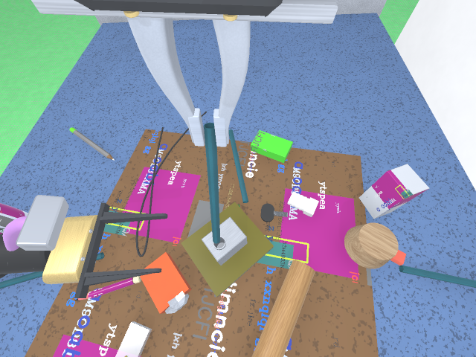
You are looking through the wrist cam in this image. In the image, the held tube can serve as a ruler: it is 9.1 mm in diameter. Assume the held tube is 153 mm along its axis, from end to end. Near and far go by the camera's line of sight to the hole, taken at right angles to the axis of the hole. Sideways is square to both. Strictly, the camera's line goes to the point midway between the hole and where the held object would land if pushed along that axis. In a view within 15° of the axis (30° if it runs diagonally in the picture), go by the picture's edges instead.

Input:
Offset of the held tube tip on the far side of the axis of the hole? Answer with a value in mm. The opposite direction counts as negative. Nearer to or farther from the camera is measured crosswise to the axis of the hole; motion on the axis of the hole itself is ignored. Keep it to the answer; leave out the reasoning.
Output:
1.3
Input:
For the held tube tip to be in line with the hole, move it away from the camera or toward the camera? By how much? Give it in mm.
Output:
Toward, 1.3 mm
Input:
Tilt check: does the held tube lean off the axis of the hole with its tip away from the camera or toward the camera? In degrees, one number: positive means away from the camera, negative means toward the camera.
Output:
-13
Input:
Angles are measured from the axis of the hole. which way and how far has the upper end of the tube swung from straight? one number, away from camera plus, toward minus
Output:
+13°
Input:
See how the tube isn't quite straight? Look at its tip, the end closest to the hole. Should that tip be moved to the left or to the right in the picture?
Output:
Right
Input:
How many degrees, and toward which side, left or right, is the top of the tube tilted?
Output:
13 degrees, right
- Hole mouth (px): (219, 242)
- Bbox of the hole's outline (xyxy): [213, 237, 224, 248]
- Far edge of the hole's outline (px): (216, 237)
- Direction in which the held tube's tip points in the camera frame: [-0.04, 0.74, 0.67]
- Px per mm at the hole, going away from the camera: 0.8
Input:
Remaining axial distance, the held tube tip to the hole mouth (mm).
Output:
Can't tell exactly when looking along the axis: about 0 to 27 mm. A look from the side would settle it.
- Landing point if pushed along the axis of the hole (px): (217, 242)
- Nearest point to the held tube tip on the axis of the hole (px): (218, 240)
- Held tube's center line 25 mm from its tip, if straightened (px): (213, 234)
